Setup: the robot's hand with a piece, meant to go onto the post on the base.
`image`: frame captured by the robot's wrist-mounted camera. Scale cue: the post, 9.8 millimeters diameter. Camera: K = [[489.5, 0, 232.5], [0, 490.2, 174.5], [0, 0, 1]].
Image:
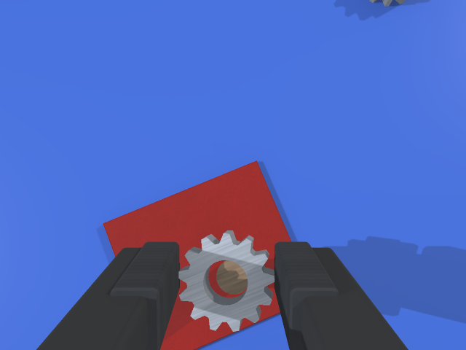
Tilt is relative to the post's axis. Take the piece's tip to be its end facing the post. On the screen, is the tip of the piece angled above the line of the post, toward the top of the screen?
Yes

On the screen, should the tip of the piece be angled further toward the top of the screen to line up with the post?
No

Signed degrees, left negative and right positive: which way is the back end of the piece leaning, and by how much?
-7°
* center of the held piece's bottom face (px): (229, 276)
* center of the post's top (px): (233, 276)
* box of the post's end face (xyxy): [216, 258, 251, 294]
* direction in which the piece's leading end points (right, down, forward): [0.11, 0.02, 0.99]

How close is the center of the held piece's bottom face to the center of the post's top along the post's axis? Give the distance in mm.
Unclear from nearly end-on: probably 0 to 9 mm. A look from the side would help.
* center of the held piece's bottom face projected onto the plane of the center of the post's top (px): (229, 276)
